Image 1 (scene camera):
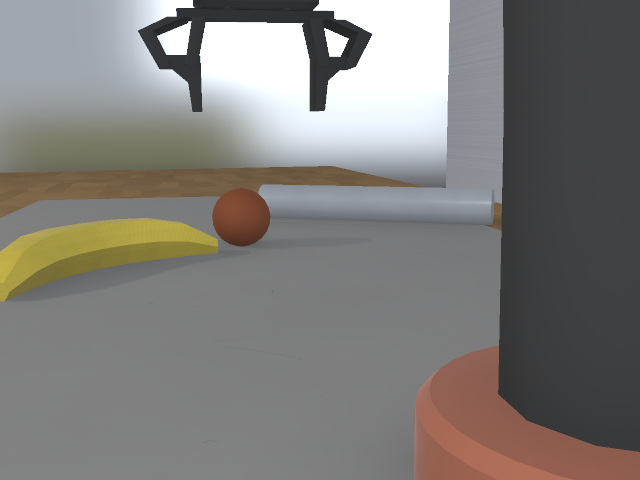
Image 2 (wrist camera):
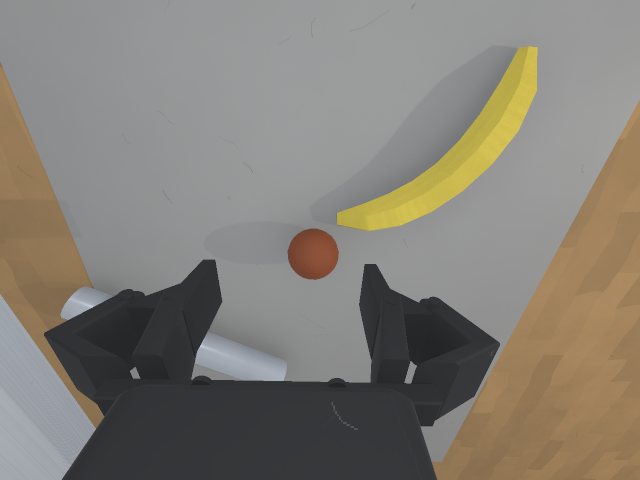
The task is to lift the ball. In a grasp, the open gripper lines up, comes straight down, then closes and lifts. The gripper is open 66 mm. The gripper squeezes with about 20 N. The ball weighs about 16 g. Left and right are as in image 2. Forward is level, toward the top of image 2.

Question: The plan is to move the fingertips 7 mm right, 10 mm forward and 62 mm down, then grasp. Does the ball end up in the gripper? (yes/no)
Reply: no
